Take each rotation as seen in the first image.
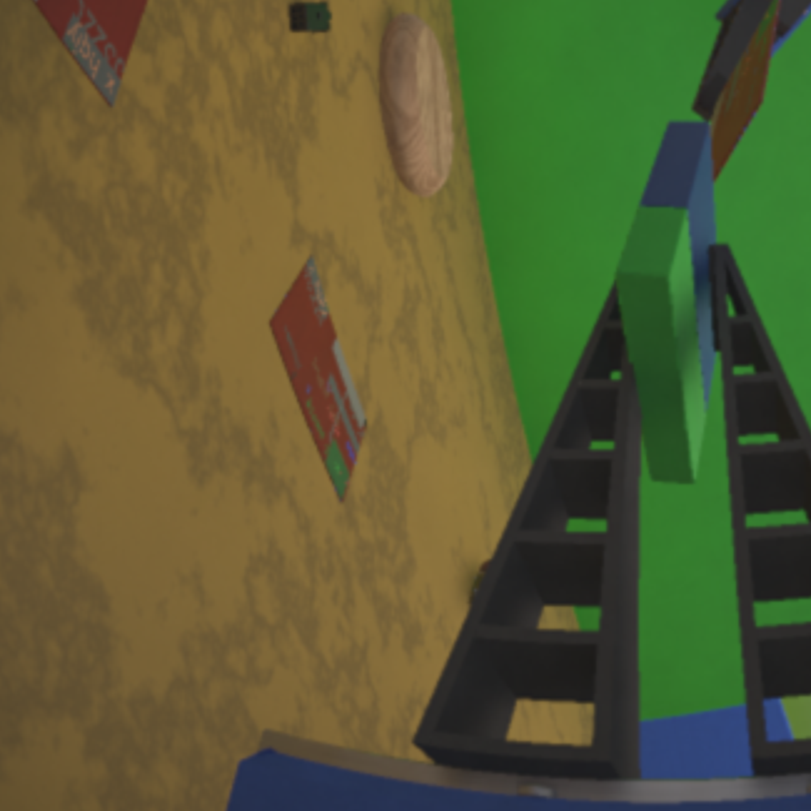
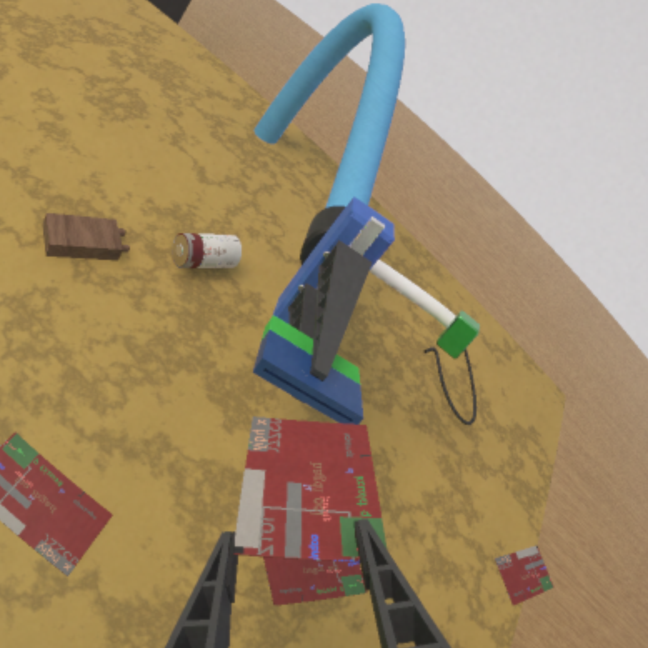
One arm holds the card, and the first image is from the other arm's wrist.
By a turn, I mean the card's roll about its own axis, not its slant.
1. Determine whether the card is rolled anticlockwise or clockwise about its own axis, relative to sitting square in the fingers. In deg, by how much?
9.8° anticlockwise
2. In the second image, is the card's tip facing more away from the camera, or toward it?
Away
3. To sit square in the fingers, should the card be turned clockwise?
Yes
